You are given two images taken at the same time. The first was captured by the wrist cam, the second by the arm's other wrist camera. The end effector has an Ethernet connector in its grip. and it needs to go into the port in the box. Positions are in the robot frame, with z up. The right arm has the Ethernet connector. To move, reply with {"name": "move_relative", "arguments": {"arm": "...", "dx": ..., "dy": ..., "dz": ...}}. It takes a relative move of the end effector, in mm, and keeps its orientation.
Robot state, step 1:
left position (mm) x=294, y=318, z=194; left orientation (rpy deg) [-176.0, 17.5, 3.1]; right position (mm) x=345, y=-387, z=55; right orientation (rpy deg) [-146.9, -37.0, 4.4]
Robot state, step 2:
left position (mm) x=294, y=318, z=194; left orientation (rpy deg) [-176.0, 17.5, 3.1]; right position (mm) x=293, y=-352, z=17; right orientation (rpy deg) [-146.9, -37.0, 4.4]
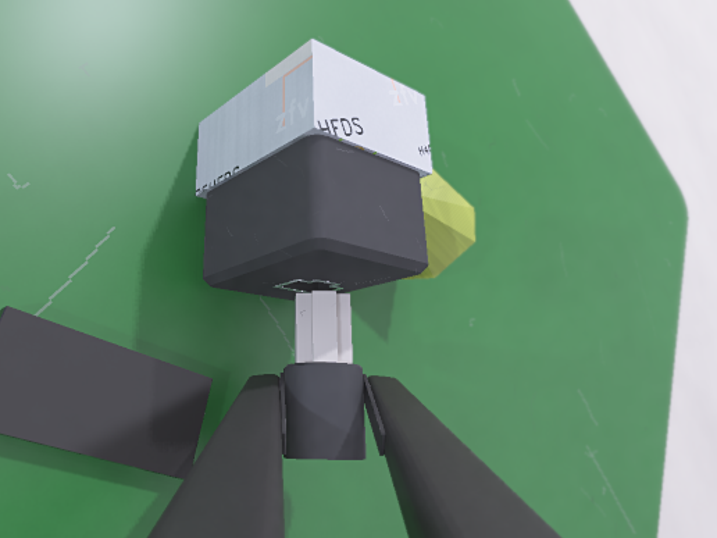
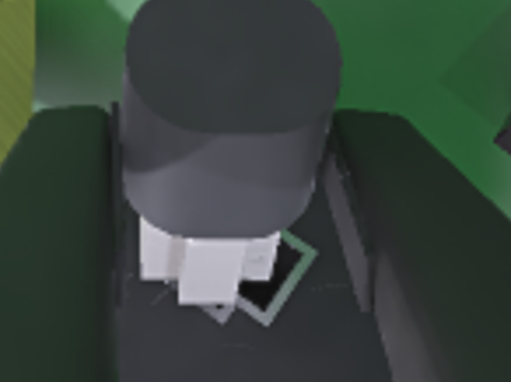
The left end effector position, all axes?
x=294, y=318, z=194

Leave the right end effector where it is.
{"name": "move_relative", "arguments": {"arm": "right", "dx": 0, "dy": 0, "dz": 0}}
